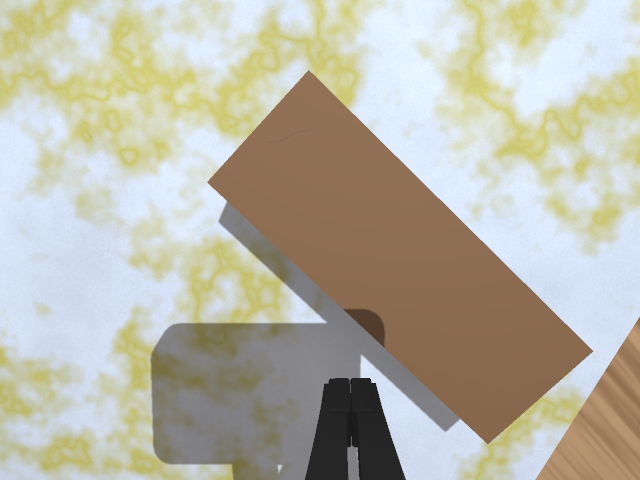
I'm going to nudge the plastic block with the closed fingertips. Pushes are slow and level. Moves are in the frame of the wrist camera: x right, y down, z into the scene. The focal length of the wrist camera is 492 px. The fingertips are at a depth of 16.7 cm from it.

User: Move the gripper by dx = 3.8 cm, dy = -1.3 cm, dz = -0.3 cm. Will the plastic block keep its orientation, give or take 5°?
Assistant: No.

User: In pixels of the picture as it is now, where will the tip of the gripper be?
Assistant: (464, 359)

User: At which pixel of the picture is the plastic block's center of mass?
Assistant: (394, 253)

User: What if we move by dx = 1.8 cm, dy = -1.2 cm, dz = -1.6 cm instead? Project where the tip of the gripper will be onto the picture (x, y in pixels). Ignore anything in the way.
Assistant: (410, 373)

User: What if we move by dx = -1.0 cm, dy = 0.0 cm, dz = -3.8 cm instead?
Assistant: (321, 441)
